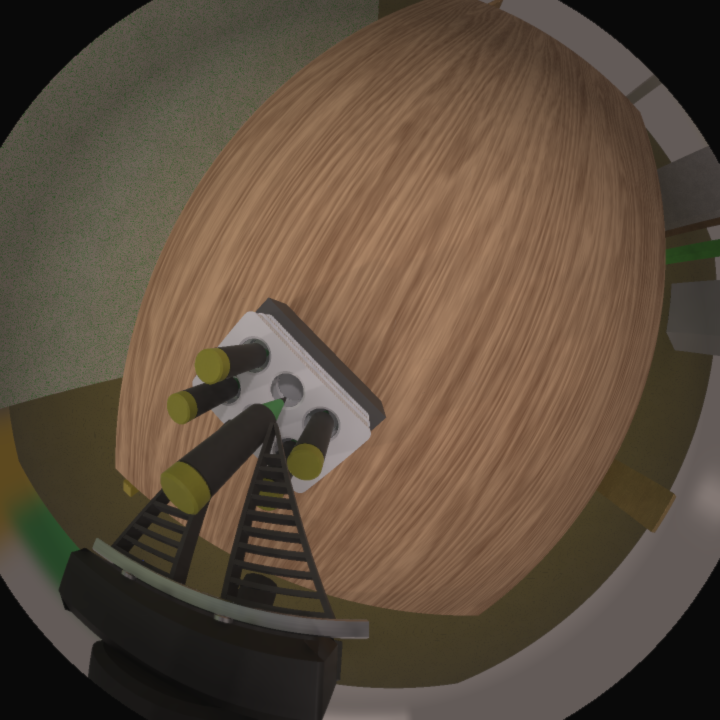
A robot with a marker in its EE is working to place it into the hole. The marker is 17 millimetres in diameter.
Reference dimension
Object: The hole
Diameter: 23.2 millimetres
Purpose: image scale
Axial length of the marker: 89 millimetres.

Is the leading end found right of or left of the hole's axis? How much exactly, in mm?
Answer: 5 mm right
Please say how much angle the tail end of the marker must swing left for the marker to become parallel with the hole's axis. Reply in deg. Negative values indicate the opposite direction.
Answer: -9
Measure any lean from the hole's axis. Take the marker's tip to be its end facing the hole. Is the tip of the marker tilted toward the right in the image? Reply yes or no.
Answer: yes
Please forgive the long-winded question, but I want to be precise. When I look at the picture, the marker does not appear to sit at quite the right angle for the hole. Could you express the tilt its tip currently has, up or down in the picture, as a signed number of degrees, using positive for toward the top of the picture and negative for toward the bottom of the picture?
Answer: +7°
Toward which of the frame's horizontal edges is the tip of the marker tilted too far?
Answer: Toward the top edge
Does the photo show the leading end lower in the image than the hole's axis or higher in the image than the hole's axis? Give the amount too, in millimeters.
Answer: 0 mm
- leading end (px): (285, 398)
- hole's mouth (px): (286, 390)
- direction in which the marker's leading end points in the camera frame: [0.18, -0.24, 0.96]
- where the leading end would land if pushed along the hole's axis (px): (294, 390)
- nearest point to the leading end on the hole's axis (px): (276, 398)
